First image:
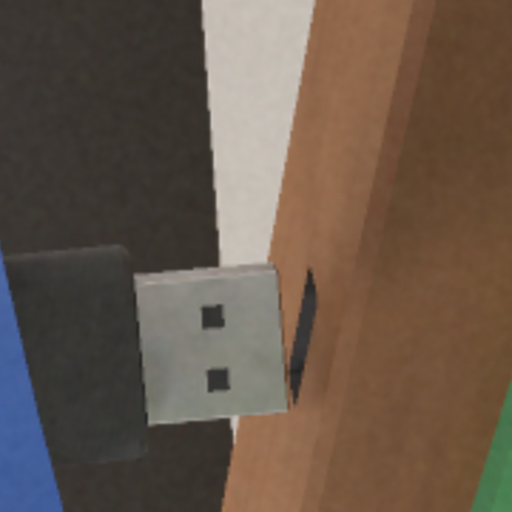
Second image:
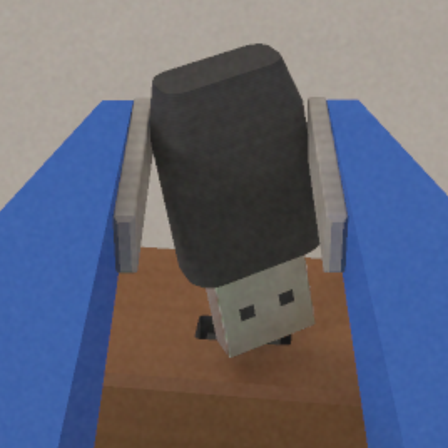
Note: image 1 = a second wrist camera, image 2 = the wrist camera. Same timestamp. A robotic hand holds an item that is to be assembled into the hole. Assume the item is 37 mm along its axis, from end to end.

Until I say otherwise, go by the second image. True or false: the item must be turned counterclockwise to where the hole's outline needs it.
False
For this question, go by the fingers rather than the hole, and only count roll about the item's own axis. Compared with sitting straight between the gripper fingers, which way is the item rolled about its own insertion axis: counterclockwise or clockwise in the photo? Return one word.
counterclockwise
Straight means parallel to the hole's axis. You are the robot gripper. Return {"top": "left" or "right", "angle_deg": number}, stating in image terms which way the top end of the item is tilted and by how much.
{"top": "left", "angle_deg": 9.3}
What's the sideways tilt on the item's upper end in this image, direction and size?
Left, 9.3°
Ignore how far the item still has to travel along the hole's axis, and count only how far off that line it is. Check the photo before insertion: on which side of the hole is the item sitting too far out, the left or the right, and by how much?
The right, 3 mm
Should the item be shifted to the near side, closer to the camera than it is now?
No
